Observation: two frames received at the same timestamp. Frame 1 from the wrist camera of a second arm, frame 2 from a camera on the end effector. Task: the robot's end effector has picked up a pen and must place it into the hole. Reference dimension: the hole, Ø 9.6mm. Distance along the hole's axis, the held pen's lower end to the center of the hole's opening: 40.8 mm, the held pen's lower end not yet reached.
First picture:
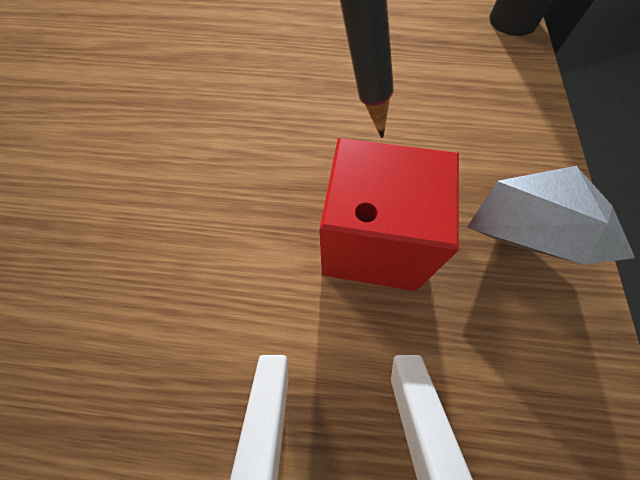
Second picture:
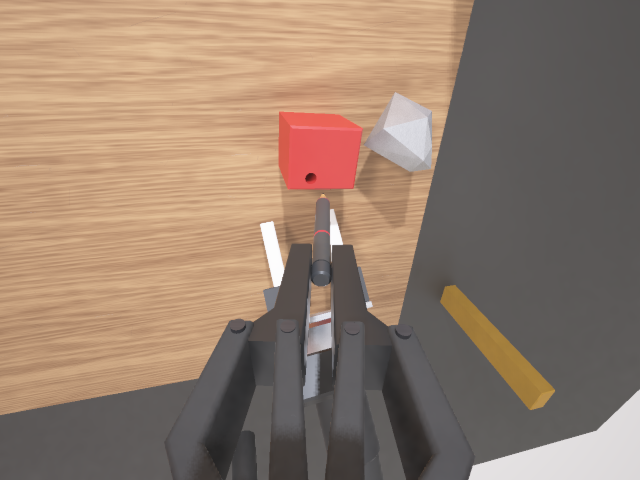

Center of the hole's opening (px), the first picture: (366, 212)
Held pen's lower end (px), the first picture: (382, 137)
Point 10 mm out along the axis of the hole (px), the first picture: (369, 199)
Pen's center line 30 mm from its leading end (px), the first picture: (369, 42)
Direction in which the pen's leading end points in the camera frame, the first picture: [0.28, 0.40, 0.87]
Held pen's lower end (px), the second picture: (323, 193)
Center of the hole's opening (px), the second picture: (310, 178)
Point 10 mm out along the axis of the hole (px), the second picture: (313, 182)
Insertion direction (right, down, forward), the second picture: [-0.22, -0.53, 0.82]
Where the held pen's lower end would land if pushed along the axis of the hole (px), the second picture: (310, 174)
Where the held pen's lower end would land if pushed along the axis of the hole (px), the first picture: (366, 204)

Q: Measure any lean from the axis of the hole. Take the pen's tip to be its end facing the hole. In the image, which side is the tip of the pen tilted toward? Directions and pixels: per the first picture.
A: Right

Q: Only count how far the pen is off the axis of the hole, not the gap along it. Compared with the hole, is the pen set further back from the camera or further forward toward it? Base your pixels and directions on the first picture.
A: Further back

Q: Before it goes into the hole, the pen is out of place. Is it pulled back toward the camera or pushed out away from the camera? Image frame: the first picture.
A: Pushed out
